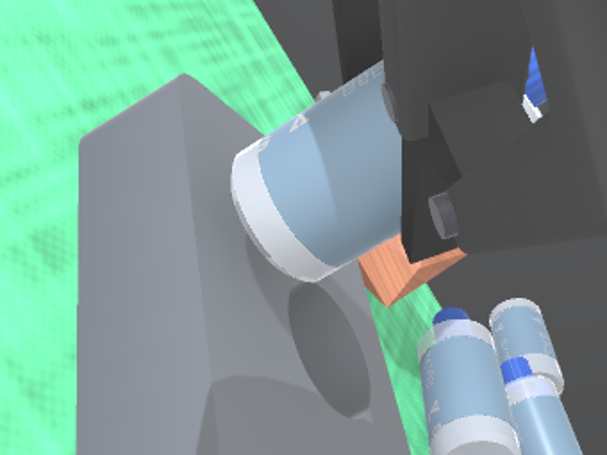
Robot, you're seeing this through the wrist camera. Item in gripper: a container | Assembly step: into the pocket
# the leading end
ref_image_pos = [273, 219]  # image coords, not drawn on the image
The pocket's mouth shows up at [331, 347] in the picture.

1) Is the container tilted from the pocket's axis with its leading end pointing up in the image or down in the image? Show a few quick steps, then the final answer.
Leading end at [273, 219]
50 mm back along its center line: [503, 79]
If it were straight, that would be at [508, 87]
The difference has a component of 8.5 px up in the image
At about 5.74 px/mm, that's 8.5 / 5.74 = 1.5 mm
Its rear end leans asin(1.5 / 50) = 2° that way, so its leading end points down in the image
So: down
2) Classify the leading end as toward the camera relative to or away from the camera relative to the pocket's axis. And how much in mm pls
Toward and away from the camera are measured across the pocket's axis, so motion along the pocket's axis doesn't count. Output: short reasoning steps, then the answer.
Leading end at [273, 219], pocket at [331, 347]
Gap along the axis ≈ 6.6 mm
Pushed straight in, it lands at [244, 236]
Its miss has a component of 27.1 px toward the camera
Scale that way ≈ 2.19 px/mm
Offset = 27.1 / 2.19 = 12.4 mm
So: 12.4 mm toward
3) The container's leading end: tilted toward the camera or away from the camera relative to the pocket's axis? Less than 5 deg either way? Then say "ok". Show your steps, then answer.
If it were straight, the container would be seen about 67° from end-on
It's seen about 66° from end-on
Its rear end leans 67 - 66 = 1° toward the camera, so its leading end points away from the camera
So: ok
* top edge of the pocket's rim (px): [298, 281]
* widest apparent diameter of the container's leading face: 128 px
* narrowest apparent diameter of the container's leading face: 54 px
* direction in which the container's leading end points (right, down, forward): [-0.83, 0.51, 0.22]
